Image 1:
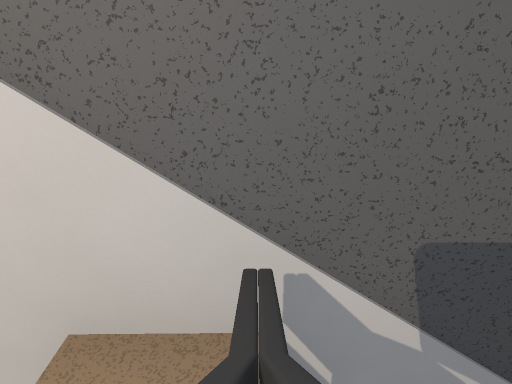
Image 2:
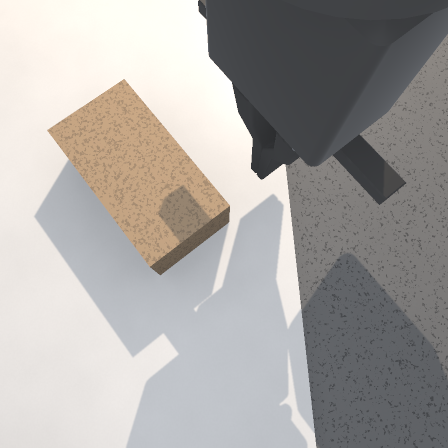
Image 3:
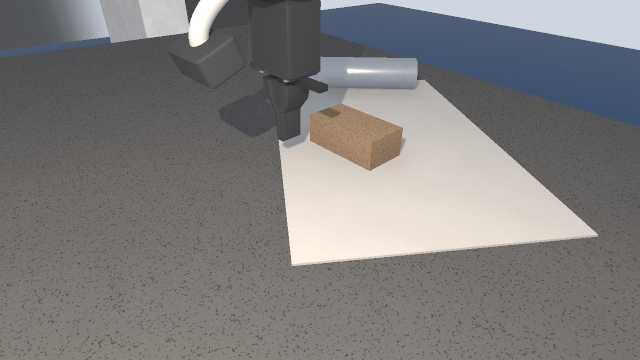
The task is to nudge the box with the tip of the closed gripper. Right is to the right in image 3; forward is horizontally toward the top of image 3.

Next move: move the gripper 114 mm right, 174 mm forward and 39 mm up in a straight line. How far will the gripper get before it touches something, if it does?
About 24 mm
